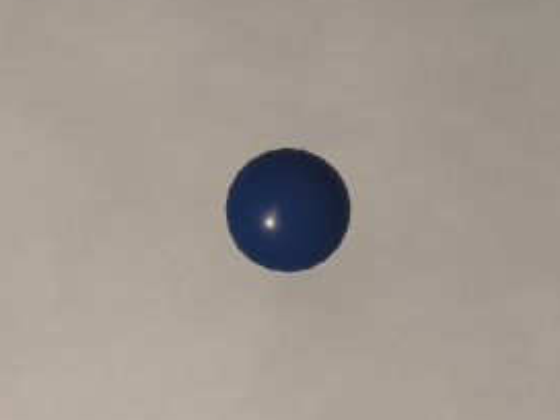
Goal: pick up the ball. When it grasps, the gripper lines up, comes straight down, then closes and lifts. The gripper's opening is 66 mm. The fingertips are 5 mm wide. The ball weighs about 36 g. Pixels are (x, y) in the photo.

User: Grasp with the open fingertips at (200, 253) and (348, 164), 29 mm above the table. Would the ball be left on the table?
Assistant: No.
